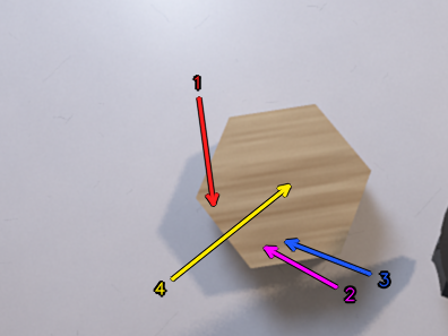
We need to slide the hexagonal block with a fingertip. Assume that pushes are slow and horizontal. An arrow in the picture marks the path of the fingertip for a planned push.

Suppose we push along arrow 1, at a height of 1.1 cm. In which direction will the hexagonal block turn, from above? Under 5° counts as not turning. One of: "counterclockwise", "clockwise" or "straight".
counterclockwise

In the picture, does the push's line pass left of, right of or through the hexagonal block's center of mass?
Left of it

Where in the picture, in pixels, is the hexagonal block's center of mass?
(284, 188)

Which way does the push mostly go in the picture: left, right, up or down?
down

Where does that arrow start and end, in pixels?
From (199, 98) to (213, 204)
